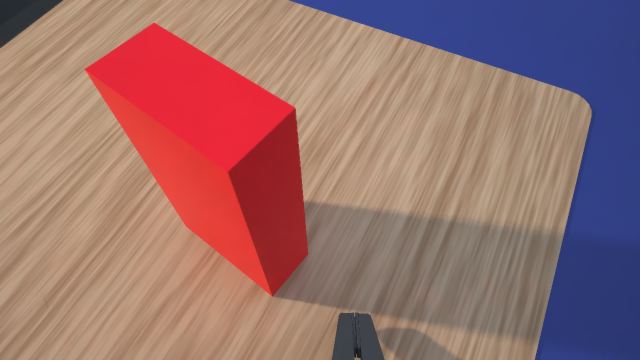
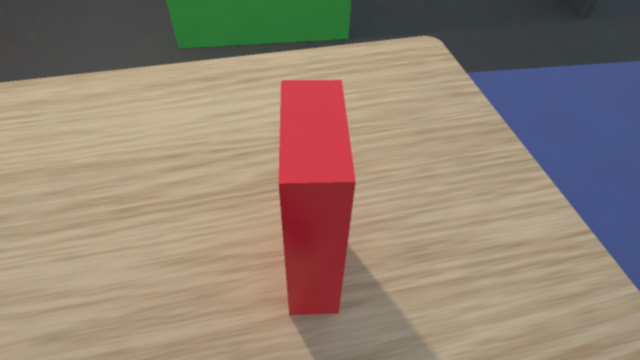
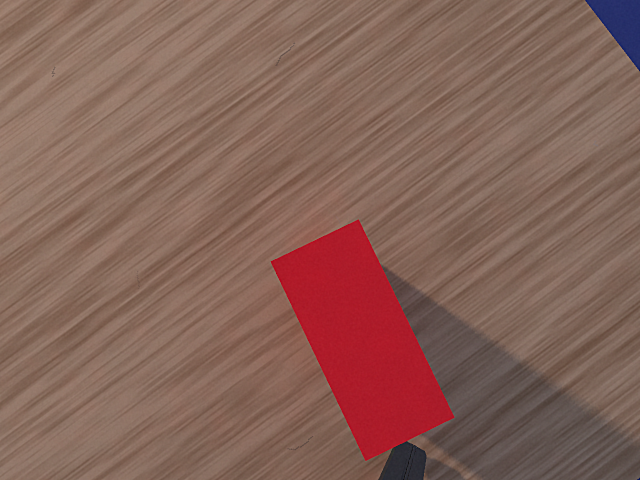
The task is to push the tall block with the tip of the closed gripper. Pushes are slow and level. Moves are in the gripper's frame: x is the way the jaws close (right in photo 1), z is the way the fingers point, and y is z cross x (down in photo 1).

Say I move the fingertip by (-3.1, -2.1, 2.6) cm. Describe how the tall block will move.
It slides, and turns counterclockwise by about 10° (seen from above).
